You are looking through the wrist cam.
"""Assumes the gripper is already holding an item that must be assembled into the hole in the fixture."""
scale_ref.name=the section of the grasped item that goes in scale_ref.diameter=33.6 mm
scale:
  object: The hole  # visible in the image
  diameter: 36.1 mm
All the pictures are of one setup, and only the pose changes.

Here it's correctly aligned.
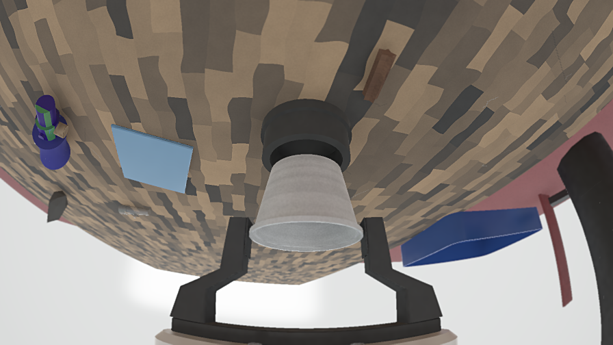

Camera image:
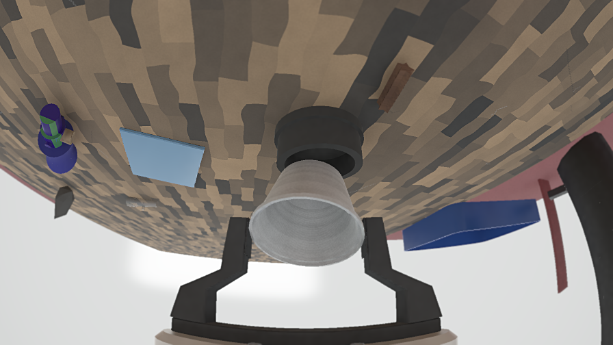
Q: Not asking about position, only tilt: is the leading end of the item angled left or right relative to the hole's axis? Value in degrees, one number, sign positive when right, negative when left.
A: 3.6

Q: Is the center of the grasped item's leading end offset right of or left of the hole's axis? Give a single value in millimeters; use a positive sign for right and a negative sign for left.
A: -5

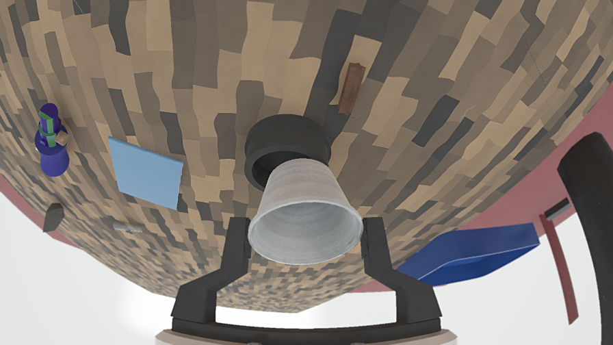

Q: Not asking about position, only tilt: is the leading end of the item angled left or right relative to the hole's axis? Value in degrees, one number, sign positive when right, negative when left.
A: -4.0

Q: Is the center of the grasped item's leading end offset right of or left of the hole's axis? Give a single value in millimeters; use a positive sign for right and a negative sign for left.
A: 8

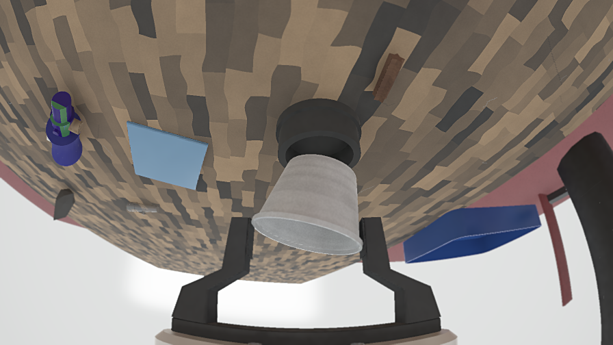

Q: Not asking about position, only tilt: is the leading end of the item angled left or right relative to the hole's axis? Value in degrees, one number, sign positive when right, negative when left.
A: 13.4

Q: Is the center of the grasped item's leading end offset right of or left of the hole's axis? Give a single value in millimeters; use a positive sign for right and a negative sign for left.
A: 1
